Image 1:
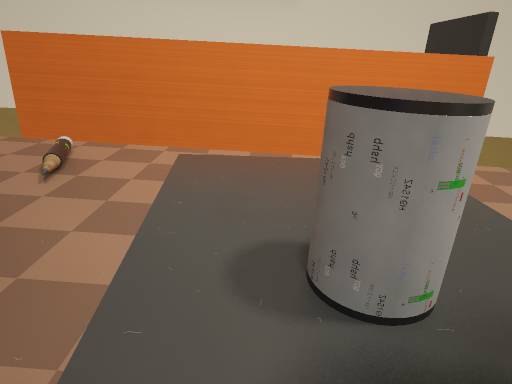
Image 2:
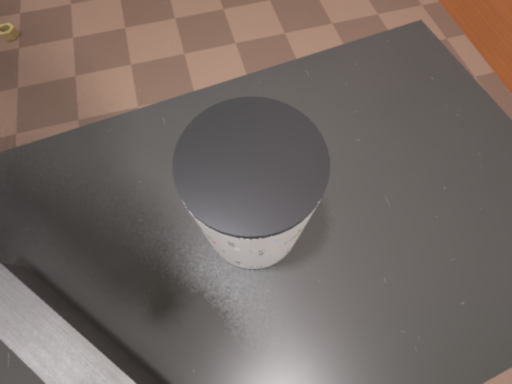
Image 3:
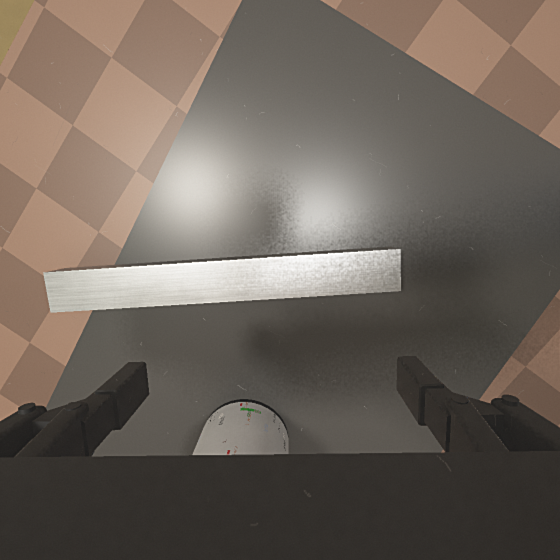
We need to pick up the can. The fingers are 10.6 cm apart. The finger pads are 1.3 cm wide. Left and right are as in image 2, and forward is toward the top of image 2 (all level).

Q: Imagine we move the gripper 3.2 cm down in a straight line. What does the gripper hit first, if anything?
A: Nothing
